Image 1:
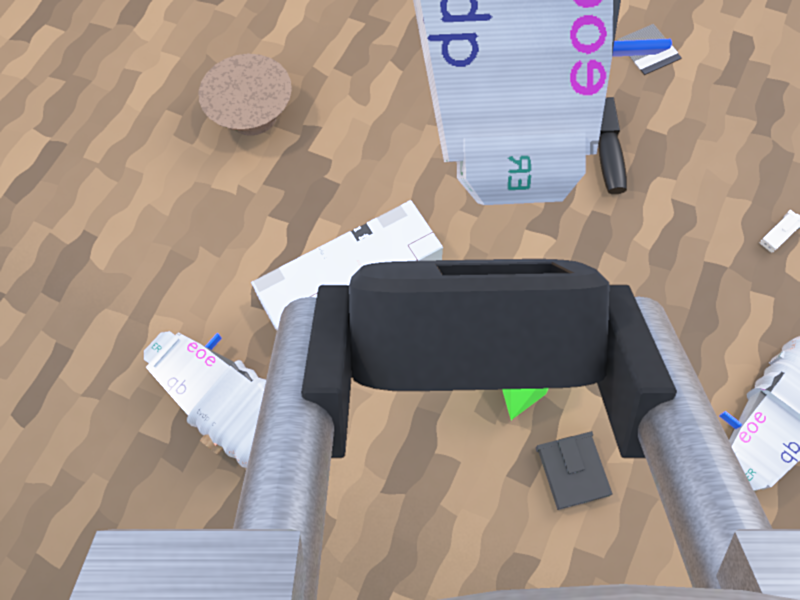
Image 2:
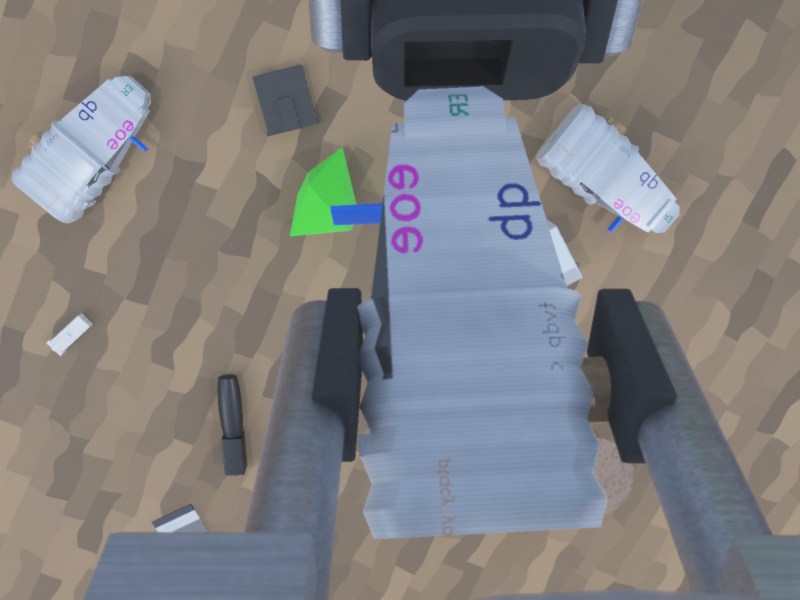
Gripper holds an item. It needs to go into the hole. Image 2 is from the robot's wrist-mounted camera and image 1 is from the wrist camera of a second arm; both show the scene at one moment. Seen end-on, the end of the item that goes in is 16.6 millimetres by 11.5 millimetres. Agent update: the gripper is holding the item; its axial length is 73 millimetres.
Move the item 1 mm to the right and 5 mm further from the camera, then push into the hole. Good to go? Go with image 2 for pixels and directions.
Yes. It's already straight, so go ahead.
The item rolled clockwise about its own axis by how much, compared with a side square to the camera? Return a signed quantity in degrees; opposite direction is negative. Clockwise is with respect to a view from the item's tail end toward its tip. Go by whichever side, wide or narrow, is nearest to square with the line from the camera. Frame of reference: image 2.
6
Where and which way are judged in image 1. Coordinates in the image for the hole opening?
(500, 268)
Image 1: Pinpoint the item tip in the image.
(518, 202)
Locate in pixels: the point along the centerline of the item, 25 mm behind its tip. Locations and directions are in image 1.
(515, 24)
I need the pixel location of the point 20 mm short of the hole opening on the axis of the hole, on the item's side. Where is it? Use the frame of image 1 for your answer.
(502, 136)
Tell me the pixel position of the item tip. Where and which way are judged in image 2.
(449, 100)
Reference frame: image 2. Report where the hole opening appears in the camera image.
(455, 65)
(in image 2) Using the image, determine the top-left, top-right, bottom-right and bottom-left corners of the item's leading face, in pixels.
(418, 89), (483, 86), (479, 110), (418, 113)
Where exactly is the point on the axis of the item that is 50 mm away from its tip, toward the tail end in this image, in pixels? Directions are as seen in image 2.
(472, 379)
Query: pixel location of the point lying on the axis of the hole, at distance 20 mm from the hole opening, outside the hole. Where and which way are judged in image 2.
(460, 161)
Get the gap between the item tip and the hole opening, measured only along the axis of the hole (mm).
10 mm
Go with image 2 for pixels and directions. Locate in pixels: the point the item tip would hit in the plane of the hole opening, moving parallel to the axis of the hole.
(447, 50)
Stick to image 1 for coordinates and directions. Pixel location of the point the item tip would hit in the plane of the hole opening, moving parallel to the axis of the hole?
(517, 271)
